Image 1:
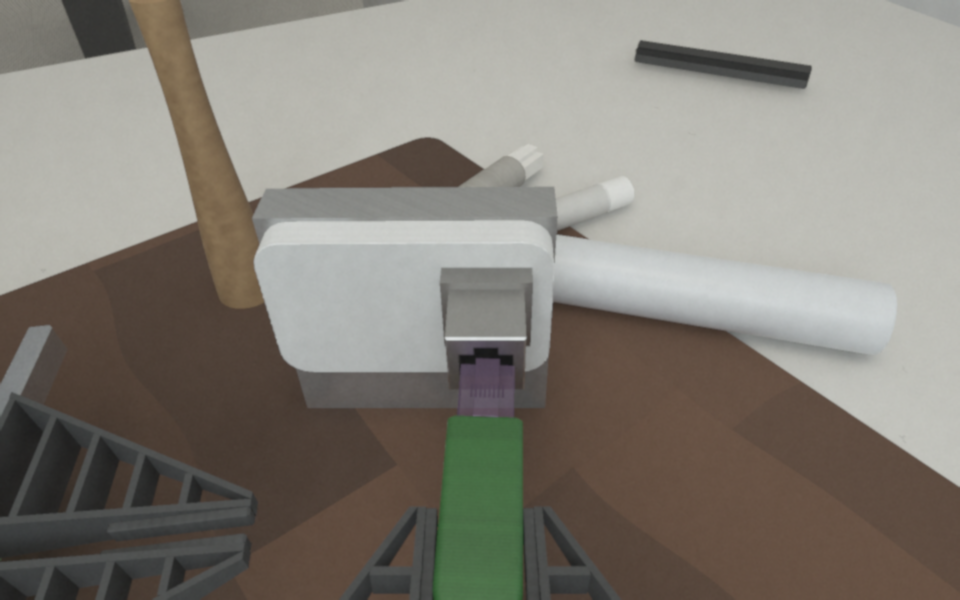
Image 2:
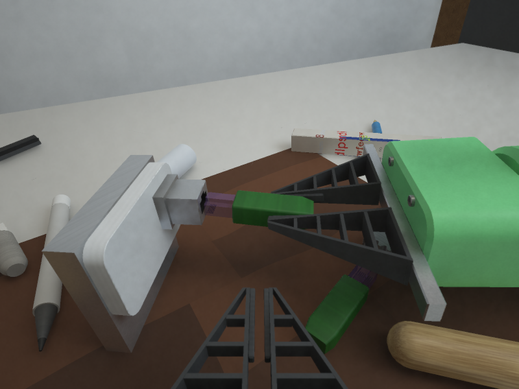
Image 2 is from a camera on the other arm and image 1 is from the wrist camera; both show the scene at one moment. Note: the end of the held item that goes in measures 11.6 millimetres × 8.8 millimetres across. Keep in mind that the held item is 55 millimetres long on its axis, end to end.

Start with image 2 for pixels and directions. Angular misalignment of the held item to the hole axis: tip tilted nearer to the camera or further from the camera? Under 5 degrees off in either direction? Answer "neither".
neither
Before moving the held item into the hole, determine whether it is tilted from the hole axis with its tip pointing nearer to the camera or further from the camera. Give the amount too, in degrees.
nearer, 1 degree
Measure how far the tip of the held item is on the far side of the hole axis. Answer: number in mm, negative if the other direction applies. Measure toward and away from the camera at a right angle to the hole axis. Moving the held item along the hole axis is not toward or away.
0.9
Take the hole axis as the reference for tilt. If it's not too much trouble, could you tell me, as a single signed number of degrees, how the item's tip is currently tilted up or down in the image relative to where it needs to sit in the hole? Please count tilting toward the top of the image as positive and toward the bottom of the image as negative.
+4°
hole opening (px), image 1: (486,365)
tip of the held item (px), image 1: (487,373)
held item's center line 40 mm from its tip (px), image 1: (480,549)
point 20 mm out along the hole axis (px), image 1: (484,439)
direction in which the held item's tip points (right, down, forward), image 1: [0.04, -0.72, 0.69]
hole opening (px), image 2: (204,202)
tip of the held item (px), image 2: (207,203)
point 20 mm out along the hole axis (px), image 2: (241,203)
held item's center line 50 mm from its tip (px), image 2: (302,213)
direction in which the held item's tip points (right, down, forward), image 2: [-0.99, -0.10, 0.10]
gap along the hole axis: 1.5 mm
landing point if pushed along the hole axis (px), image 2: (204,203)
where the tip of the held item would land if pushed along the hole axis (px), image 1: (487,368)
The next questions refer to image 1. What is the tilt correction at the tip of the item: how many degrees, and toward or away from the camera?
4° away from the camera
